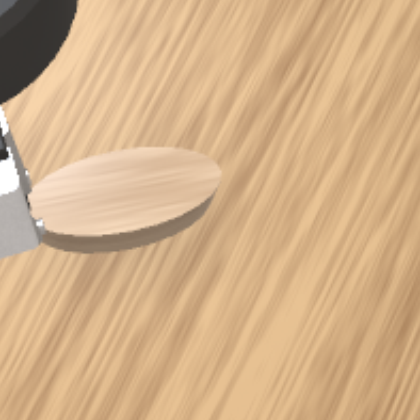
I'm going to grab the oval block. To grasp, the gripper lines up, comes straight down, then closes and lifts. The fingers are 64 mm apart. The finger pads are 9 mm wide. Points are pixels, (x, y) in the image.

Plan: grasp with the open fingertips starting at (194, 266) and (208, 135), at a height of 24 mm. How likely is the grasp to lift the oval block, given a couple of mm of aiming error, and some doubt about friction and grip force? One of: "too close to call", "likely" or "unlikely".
too close to call
